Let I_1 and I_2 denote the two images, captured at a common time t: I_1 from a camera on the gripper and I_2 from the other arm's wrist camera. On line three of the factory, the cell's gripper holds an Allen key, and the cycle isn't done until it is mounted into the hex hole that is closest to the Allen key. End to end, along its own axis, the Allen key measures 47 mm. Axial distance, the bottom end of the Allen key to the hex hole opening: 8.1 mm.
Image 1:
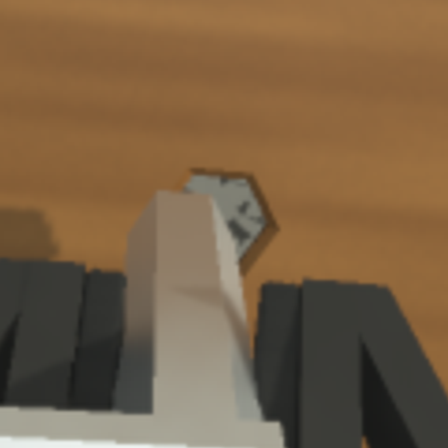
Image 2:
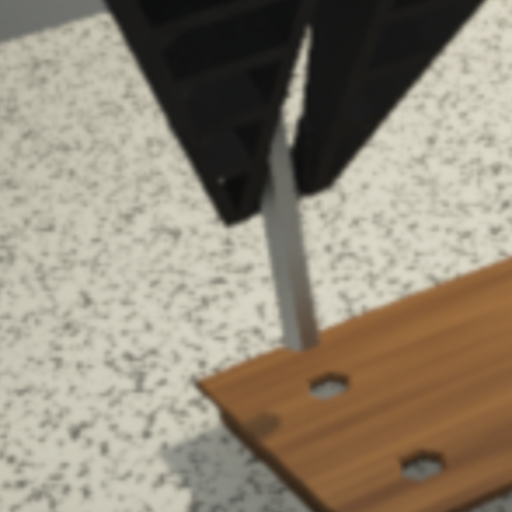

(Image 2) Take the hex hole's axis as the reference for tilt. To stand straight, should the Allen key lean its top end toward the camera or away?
toward
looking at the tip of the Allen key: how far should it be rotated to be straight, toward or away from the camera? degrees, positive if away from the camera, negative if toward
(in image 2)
+5°
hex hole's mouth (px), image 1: [215, 224]
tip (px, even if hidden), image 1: [180, 235]
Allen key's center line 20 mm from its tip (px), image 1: [184, 327]
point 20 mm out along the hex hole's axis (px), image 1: [212, 332]
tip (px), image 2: [303, 344]
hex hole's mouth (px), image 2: [327, 385]
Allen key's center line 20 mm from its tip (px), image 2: [284, 231]
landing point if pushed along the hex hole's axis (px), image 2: [310, 386]
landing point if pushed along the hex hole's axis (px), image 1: [184, 197]
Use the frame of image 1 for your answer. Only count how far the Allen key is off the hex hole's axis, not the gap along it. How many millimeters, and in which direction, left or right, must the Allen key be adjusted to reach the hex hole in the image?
2.2 mm, right
